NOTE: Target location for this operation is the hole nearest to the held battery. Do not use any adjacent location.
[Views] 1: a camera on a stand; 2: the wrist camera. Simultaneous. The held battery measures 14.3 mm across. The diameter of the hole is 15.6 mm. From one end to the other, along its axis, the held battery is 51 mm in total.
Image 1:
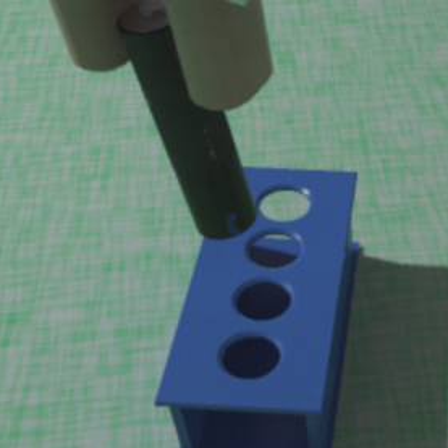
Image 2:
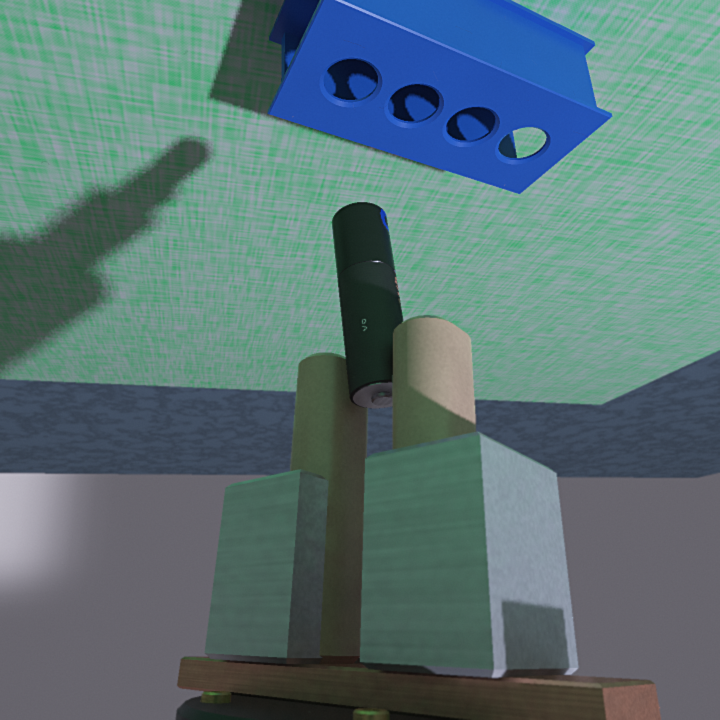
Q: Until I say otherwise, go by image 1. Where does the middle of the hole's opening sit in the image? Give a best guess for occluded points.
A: [250, 355]

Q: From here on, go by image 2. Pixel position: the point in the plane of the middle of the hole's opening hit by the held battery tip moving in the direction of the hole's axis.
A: [353, 83]

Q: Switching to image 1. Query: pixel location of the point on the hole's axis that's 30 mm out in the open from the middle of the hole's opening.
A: [236, 272]

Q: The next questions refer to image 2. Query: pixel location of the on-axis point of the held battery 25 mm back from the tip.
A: [369, 300]

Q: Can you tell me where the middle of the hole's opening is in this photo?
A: [351, 83]

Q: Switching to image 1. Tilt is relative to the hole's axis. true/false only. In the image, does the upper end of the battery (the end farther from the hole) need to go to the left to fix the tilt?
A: false

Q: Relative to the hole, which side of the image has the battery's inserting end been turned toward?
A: Right

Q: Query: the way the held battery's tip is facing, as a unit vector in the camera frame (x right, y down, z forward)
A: [0.15, 0.63, 0.76]

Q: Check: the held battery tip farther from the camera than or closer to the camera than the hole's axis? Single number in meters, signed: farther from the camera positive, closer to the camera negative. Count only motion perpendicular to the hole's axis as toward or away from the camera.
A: 0.001

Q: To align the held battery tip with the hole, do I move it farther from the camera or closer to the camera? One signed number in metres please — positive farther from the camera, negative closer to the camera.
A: -0.001

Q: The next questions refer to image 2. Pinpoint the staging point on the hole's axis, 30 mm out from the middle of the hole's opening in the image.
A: [354, 170]

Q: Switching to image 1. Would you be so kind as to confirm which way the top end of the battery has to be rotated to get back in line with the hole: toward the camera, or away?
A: Toward

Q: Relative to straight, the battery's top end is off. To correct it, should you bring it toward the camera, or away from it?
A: toward

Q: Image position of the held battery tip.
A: [227, 220]

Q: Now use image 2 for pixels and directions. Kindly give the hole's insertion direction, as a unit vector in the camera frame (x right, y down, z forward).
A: [-0.04, -0.93, 0.36]

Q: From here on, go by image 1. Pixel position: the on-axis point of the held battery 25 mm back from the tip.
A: [193, 127]

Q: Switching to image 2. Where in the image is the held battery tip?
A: [359, 220]

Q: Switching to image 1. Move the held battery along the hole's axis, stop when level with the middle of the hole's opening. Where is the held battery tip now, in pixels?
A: [249, 353]

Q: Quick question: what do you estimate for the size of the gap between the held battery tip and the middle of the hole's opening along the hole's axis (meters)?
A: 0.046
